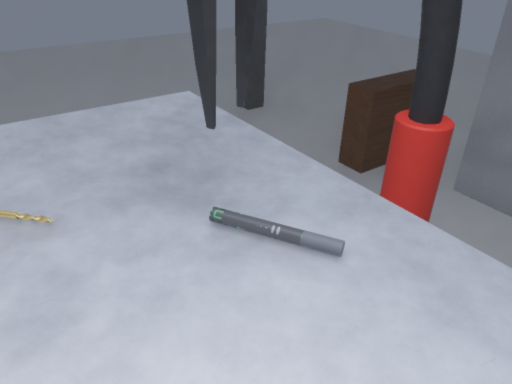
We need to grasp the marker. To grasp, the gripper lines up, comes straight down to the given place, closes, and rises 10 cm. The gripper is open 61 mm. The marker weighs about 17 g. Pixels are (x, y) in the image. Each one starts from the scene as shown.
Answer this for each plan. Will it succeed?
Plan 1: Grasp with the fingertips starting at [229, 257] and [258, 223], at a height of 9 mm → No
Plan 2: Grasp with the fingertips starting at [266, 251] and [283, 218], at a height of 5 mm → Yes
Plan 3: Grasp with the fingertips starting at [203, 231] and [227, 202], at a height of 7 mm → Yes
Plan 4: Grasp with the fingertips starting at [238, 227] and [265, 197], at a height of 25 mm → No
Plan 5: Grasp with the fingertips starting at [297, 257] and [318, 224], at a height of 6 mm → Yes
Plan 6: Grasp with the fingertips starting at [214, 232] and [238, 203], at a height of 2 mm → Yes
